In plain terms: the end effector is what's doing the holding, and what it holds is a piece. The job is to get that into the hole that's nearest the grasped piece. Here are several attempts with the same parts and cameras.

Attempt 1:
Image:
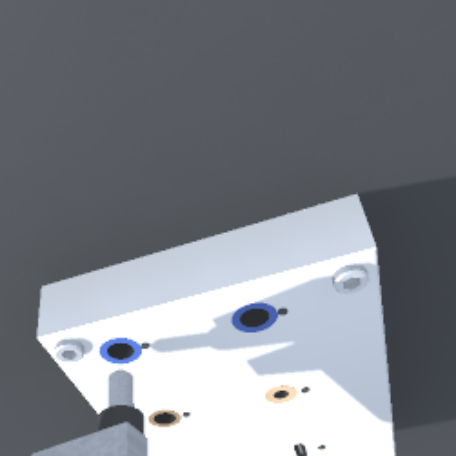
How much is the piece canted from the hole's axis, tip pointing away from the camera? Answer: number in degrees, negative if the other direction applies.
0.0
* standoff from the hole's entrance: 7 mm

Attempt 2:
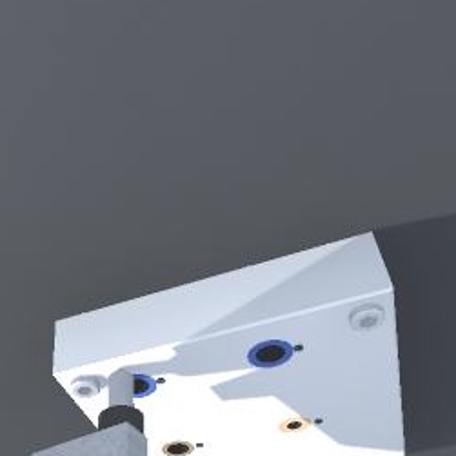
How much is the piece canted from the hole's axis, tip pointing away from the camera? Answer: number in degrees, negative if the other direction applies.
-0.5
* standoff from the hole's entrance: 0 mm

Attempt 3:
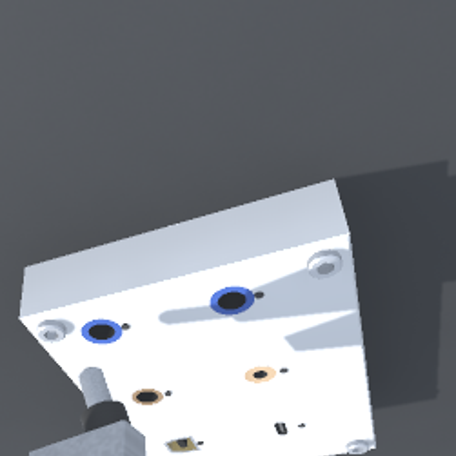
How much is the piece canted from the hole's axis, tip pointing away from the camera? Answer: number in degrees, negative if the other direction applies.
2.5
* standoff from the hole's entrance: 12 mm

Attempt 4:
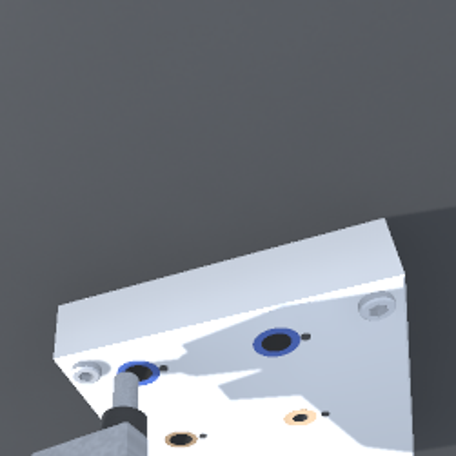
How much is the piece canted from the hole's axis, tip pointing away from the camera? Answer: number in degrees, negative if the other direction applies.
0.5
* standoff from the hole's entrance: 1 mm

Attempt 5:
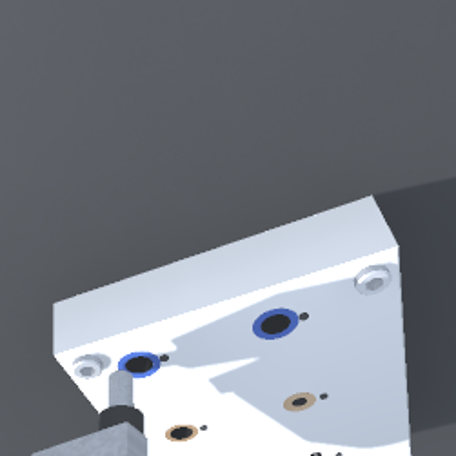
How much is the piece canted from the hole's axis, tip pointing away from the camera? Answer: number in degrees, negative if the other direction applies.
-2.0
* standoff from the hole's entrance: 2 mm

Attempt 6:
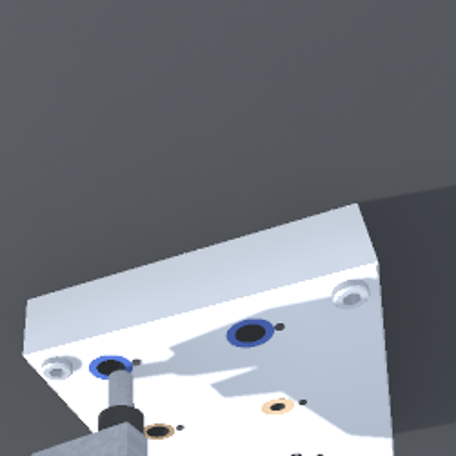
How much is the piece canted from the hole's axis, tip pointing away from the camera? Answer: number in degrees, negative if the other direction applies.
1.6
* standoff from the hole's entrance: 0 mm

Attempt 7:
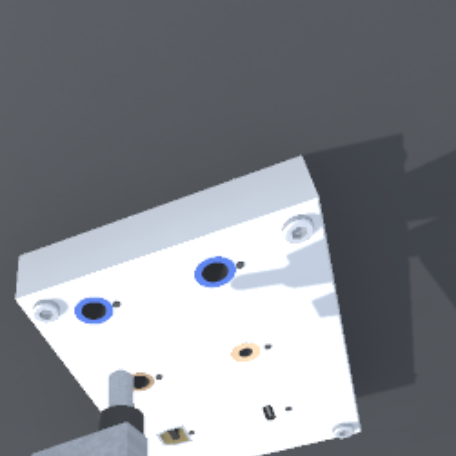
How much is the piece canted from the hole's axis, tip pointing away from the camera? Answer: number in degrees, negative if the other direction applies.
-2.7
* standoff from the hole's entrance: 22 mm

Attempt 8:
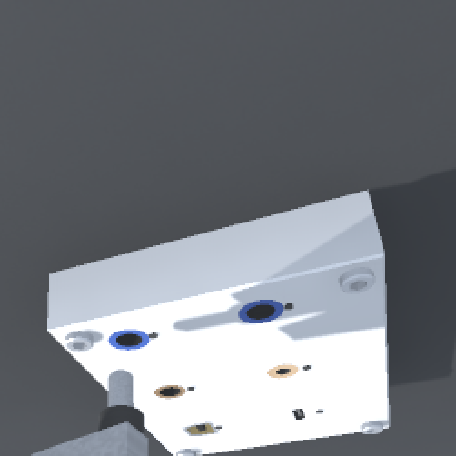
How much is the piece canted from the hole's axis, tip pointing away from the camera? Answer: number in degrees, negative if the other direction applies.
9.2
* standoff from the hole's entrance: 10 mm
